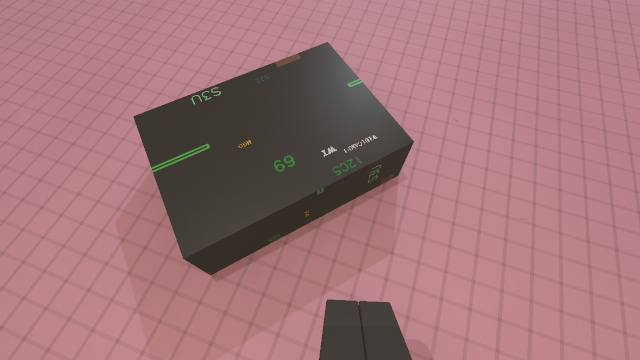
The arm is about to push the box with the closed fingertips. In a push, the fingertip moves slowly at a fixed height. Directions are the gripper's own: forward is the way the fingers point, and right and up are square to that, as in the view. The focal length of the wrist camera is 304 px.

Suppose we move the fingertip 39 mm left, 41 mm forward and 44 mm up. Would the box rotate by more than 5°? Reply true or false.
true

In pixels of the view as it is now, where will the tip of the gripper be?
[253, 155]

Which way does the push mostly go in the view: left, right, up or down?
up

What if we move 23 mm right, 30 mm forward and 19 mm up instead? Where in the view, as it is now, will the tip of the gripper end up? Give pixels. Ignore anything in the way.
[416, 232]
